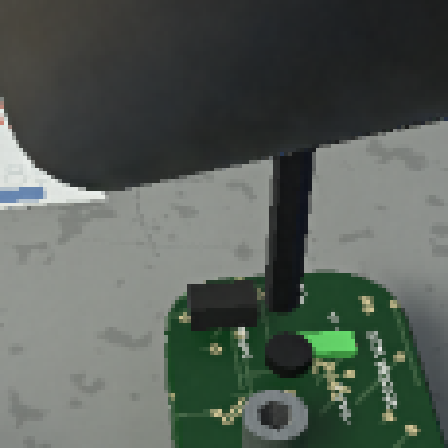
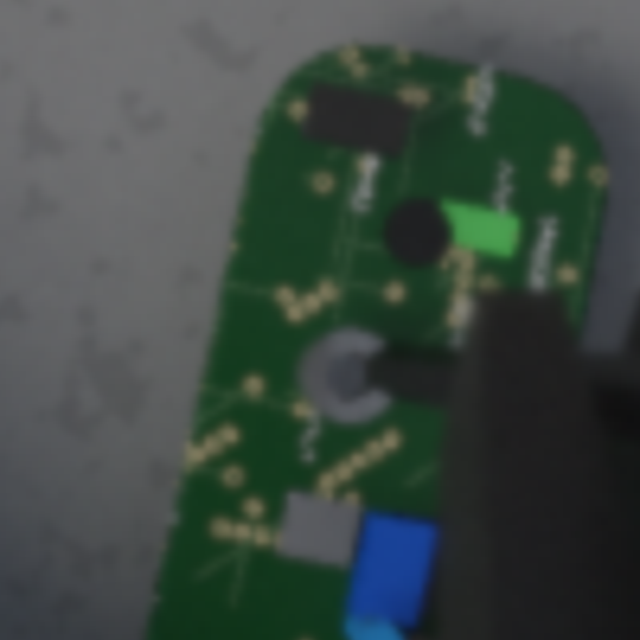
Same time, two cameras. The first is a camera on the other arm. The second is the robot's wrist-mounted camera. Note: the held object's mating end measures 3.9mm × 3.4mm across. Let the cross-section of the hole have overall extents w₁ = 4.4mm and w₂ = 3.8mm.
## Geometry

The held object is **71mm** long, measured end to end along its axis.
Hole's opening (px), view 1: (275, 414)
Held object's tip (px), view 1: (281, 303)
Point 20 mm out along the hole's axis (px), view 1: (285, 295)
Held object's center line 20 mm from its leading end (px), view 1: (293, 160)
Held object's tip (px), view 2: (388, 370)
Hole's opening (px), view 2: (351, 376)
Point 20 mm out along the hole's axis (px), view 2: (392, 385)
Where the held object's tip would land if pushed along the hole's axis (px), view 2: (352, 364)
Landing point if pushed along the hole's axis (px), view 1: (273, 408)

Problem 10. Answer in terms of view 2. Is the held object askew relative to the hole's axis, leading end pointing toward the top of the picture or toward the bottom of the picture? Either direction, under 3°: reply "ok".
ok

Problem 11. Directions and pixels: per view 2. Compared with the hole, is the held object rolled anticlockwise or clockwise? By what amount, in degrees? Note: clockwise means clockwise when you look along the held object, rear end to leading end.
Hard to tell from this view: somewhere between 8° clockwise and 24° anticlockwise. I'd look again from closer, or from another side.
